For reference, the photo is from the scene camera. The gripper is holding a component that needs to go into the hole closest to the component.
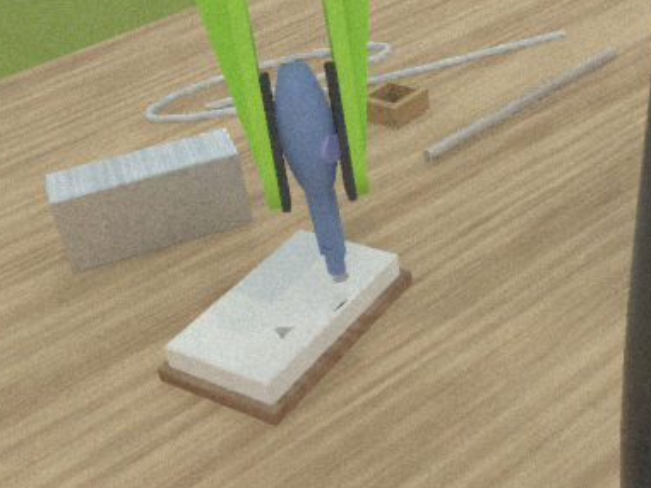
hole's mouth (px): (339, 276)
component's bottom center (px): (337, 270)
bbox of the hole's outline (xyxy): [330, 271, 349, 282]
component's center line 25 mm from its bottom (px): (320, 193)
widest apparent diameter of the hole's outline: 19 px
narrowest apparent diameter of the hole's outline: 11 px
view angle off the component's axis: 58°
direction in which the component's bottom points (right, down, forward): [0.17, 0.84, 0.51]
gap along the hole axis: 6.0 mm
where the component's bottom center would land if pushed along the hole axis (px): (340, 287)
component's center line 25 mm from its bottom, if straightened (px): (324, 194)
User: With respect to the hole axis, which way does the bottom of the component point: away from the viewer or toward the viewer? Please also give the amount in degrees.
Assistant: 2° toward
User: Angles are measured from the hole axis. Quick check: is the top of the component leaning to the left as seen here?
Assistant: Yes.
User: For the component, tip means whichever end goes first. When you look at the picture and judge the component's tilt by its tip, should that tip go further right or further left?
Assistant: The tip should go further left.
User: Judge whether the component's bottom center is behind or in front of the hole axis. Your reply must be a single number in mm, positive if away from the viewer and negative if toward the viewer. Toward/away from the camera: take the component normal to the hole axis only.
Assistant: -5.4
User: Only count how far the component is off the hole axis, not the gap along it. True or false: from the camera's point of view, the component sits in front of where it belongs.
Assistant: True
